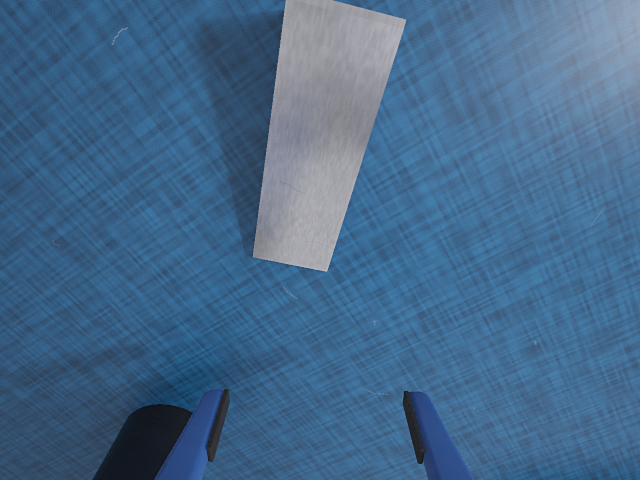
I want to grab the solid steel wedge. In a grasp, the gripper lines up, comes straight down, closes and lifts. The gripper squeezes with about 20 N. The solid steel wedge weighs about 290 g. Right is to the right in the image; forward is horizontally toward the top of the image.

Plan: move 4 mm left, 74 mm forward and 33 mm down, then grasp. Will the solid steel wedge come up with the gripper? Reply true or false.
true

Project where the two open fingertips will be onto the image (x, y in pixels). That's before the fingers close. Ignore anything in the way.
(216, 156) and (390, 159)

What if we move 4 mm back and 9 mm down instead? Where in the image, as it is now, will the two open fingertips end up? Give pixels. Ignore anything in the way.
(235, 383) and (397, 385)

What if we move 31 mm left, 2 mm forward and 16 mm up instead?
(110, 432) and (309, 434)

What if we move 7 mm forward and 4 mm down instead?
(230, 369) and (402, 371)
